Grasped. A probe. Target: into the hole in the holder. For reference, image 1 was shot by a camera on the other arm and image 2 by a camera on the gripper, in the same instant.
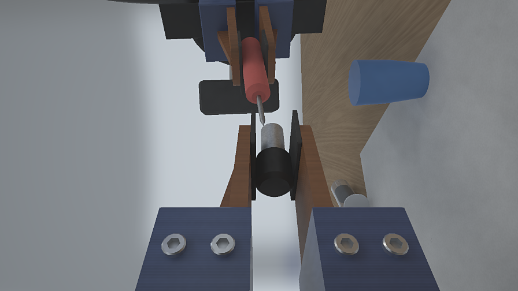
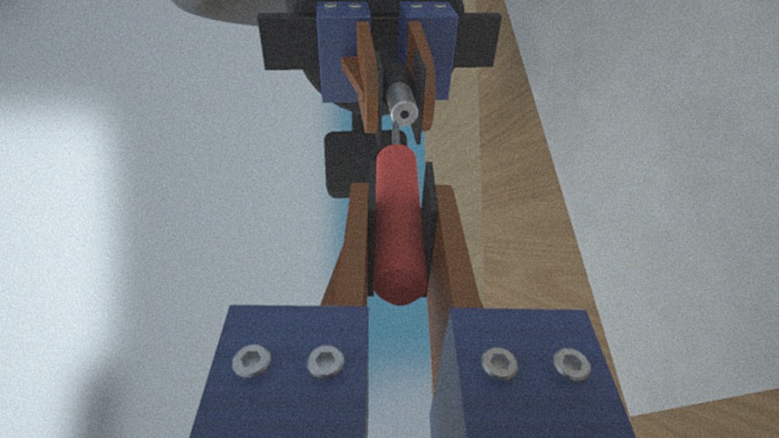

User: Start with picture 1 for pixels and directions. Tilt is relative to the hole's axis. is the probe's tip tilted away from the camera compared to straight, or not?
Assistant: yes

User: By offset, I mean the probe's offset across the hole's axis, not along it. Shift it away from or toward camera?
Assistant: Away

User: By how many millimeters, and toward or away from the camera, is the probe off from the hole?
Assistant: 0.7 mm toward the camera.

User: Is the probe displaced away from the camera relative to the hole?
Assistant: No

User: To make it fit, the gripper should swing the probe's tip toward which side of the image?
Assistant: Left

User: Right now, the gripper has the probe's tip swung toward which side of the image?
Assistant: Right

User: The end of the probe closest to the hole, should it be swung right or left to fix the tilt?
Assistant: It should be swung left.

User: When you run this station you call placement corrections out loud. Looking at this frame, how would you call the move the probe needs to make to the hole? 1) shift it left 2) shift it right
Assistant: 2

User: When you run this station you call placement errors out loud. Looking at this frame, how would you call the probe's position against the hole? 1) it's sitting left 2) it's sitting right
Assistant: 1
